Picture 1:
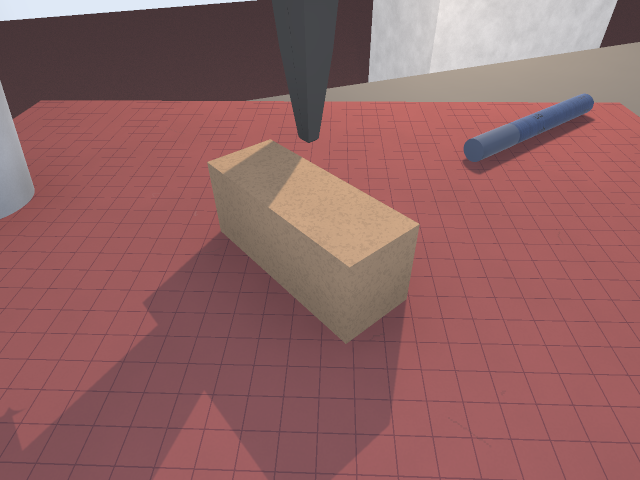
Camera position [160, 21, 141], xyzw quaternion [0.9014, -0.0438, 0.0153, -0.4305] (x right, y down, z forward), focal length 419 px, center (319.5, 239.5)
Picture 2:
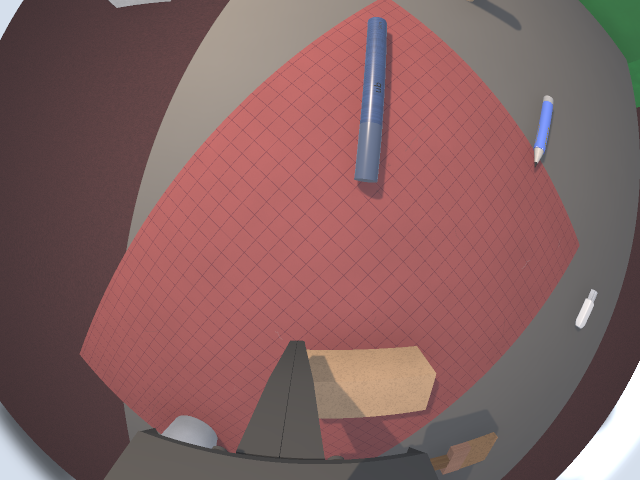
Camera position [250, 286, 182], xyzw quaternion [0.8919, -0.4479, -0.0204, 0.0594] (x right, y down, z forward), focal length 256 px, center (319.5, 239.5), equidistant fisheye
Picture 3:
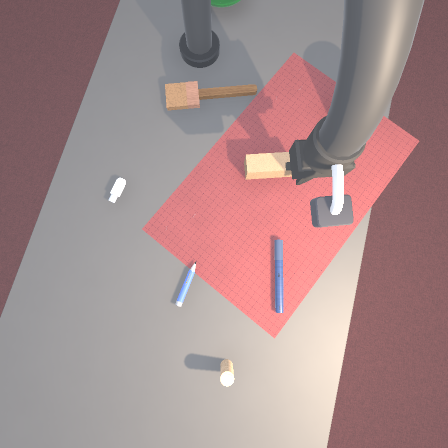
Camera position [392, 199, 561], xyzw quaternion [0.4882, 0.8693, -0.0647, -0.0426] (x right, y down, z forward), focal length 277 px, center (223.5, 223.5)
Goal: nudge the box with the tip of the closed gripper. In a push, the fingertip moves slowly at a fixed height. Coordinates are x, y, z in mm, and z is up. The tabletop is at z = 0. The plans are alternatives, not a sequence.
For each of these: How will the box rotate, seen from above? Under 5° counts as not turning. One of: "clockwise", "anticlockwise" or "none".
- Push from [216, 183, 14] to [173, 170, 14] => clockwise
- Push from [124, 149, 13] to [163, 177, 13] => none
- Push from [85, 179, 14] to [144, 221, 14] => clockwise
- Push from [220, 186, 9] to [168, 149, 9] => clockwise
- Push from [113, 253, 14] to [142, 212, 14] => none
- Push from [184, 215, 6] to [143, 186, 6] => anticlockwise
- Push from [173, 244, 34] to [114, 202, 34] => anticlockwise
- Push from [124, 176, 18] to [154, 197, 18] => clockwise
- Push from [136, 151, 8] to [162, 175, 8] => none
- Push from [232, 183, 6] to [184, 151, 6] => clockwise
